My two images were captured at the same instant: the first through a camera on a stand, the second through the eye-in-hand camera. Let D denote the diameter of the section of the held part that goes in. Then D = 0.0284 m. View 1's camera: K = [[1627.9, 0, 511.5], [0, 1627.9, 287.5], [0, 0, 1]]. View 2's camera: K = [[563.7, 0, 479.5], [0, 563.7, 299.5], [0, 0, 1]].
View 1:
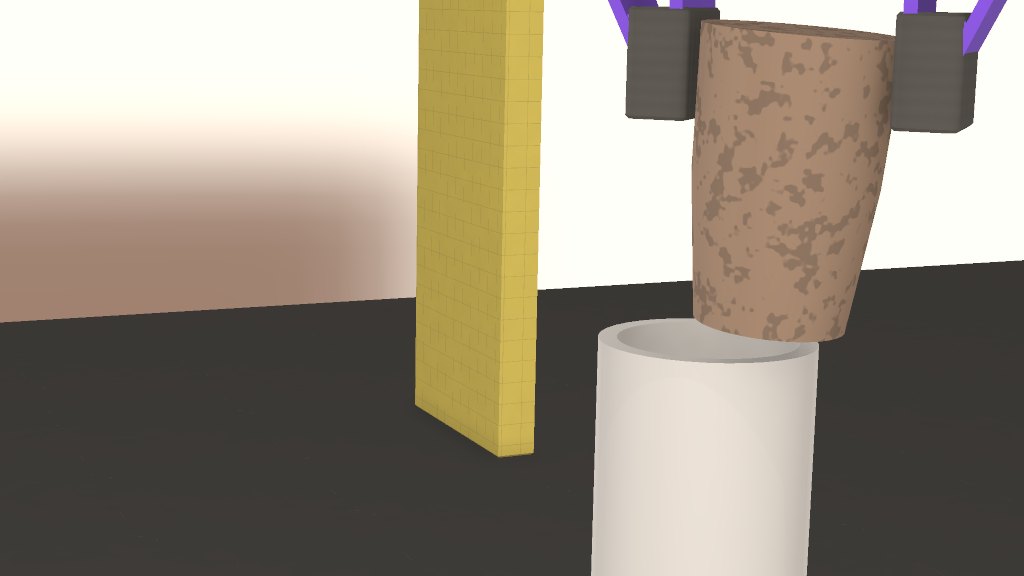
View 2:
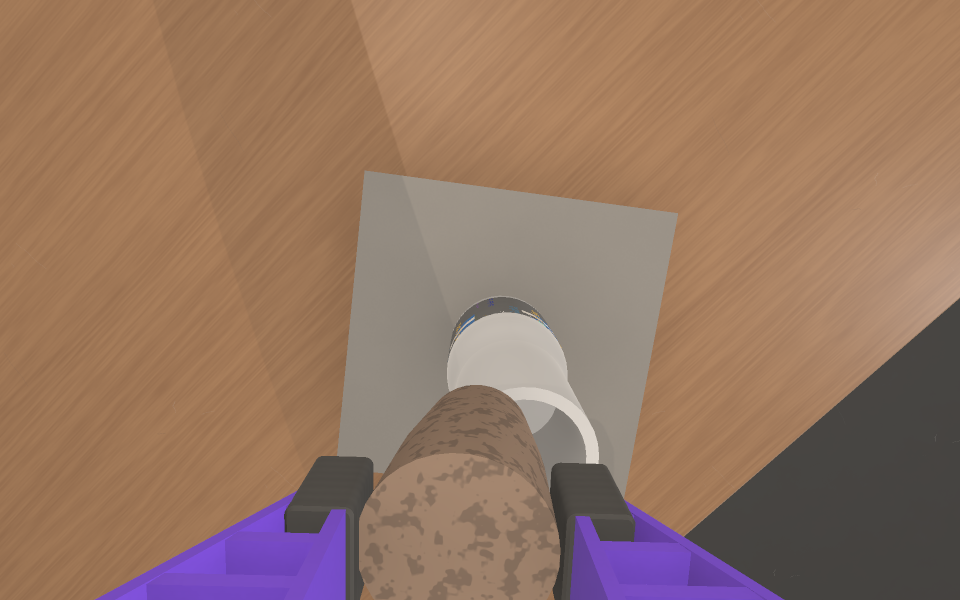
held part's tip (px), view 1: [768, 322]
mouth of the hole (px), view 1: [707, 339]
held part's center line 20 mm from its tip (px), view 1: [783, 194]
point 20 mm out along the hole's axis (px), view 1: [712, 216]
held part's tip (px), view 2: [476, 434]
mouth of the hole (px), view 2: [524, 458]
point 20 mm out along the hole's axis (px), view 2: [533, 503]
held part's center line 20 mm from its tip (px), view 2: [470, 474]
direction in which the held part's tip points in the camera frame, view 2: [0.06, -0.14, 0.99]
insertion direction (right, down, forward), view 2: [-0.01, -0.17, 0.99]
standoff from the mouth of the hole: 5.3 mm
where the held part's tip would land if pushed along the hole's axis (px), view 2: [476, 425]
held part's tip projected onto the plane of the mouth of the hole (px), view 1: [766, 355]
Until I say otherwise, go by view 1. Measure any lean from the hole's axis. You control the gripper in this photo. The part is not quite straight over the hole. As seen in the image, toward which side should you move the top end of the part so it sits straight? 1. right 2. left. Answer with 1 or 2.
2
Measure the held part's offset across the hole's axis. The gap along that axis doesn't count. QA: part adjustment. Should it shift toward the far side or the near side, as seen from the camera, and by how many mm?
Far side, 10.5 mm
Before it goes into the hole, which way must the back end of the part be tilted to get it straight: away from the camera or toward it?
The back end must be tilted 2° away from the camera.
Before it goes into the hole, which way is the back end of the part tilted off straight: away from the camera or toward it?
The back end is tilted 2° toward the camera.
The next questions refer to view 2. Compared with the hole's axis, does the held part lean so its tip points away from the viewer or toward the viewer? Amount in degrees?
2° away
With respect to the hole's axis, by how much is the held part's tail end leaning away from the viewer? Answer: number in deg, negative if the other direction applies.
-2
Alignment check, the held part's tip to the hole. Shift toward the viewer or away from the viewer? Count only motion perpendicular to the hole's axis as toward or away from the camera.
away
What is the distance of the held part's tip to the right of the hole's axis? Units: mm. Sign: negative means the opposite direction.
-10.2
